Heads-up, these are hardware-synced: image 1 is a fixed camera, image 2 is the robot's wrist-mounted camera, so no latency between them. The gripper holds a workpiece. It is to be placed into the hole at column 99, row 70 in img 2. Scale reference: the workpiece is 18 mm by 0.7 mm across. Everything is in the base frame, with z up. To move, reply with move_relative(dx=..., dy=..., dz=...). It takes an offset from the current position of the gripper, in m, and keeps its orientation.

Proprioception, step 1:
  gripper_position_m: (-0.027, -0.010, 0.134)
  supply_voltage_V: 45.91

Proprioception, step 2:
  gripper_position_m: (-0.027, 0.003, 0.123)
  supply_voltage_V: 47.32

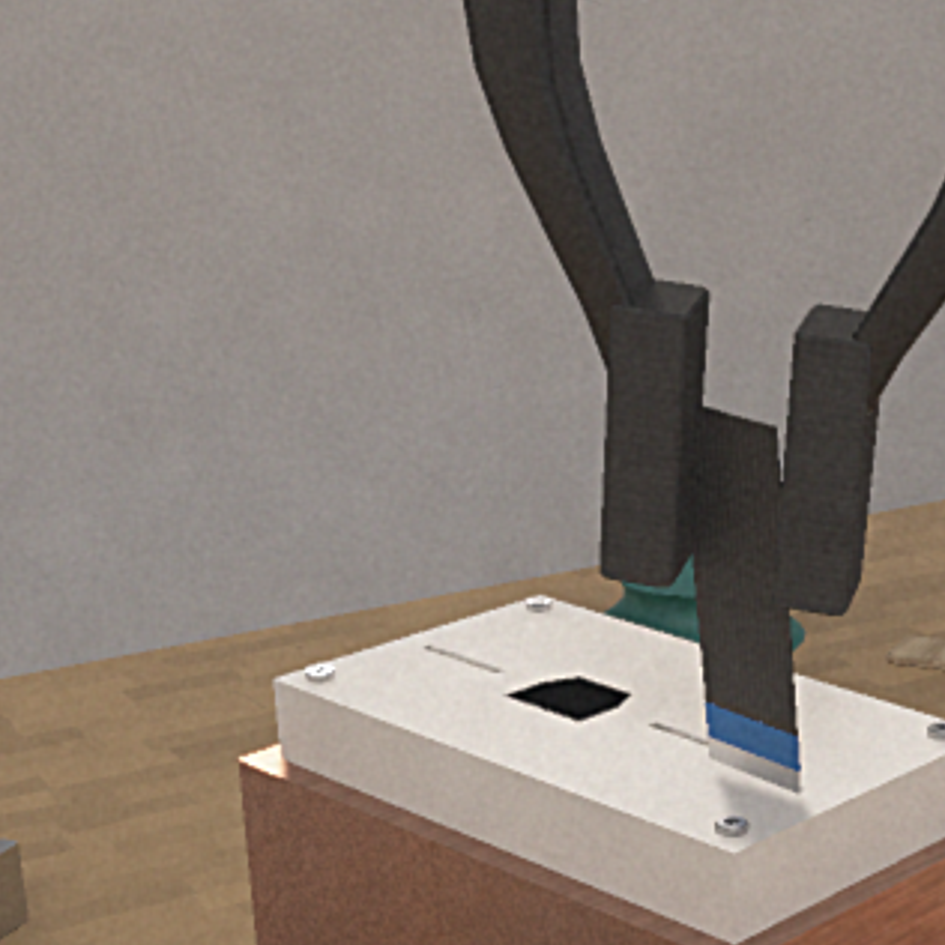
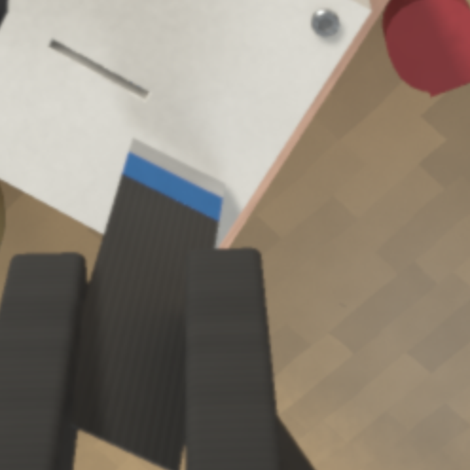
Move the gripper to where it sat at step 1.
move_relative(dx=0.000, dy=-0.013, dz=0.011)
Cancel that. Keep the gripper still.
move_relative(dx=0.000, dy=0.000, dz=0.000)
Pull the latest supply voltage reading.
47.32 V
